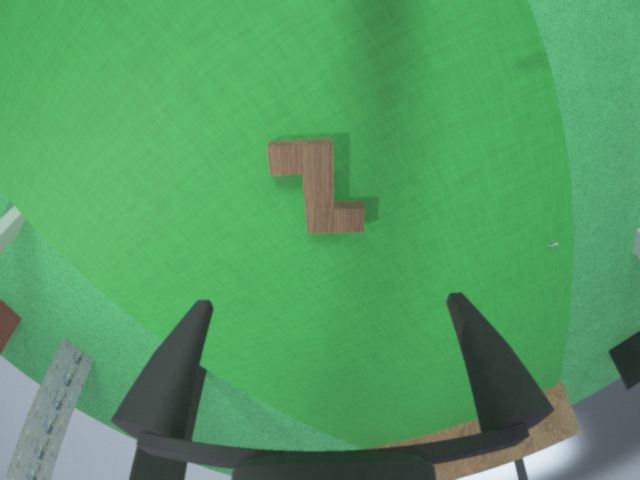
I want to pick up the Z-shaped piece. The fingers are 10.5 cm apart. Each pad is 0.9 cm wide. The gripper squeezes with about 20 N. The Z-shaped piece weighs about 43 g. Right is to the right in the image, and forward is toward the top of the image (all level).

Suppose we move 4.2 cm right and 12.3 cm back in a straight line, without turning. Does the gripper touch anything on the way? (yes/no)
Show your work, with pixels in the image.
Path of the gripper's tip: [329, 304] to [383, 408]
Height above the table: 19.4 cm to 19.4 cm
Nothing is in the way.
Answer: no
